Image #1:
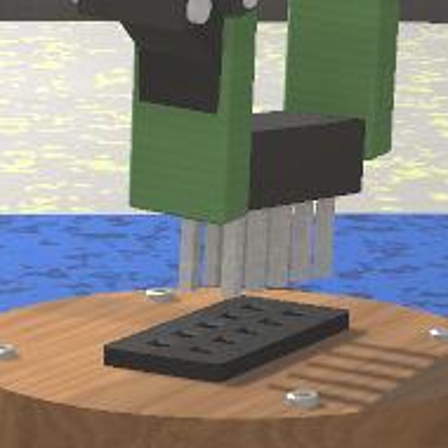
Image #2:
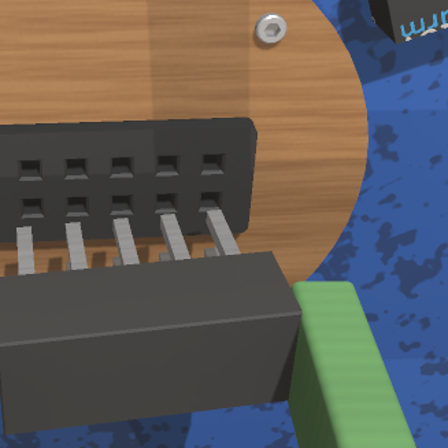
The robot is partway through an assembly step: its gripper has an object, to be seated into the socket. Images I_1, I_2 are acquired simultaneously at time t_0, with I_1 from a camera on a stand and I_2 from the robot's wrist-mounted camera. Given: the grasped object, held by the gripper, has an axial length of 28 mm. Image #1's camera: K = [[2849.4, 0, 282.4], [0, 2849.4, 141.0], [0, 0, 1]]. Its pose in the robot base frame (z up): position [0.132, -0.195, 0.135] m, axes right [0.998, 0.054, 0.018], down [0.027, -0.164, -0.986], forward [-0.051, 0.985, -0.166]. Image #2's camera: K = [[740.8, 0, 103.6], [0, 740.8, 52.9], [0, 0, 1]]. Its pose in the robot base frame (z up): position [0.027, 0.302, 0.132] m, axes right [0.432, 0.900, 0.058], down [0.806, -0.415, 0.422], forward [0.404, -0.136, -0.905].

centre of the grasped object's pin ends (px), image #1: [256, 283]
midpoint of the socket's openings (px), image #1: [229, 327]
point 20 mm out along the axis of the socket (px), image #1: [231, 212]
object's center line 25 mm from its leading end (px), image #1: [264, 136]
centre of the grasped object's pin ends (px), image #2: [120, 243]
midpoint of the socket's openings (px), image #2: [122, 186]
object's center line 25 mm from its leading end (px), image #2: [148, 360]
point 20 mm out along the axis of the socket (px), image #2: [132, 263]
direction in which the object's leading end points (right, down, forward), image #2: [-0.14, -0.42, 0.90]
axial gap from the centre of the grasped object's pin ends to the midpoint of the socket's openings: 9 mm
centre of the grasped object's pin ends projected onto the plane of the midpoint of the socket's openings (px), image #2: [116, 212]
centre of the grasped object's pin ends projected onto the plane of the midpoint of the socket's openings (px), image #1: [255, 332]
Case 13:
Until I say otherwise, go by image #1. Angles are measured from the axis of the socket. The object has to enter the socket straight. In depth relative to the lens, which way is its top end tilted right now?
Away from the lens
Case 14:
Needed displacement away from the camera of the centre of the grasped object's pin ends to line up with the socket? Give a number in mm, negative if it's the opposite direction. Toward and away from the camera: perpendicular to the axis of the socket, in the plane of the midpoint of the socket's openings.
4
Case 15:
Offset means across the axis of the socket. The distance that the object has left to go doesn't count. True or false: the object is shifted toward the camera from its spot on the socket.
True
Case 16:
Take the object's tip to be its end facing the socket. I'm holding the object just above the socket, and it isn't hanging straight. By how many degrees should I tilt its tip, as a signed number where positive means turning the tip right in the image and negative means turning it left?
2°
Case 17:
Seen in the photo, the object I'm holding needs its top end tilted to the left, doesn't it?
Yes
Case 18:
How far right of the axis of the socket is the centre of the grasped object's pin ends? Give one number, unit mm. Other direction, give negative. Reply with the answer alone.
4
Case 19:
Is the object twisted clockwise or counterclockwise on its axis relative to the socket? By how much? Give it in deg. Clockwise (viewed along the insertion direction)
0°
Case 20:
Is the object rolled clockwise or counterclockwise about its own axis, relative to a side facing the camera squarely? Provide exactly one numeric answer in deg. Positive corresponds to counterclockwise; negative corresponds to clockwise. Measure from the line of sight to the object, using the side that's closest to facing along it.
-29
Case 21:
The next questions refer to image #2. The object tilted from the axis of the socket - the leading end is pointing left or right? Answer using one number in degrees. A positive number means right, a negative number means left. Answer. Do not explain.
-4
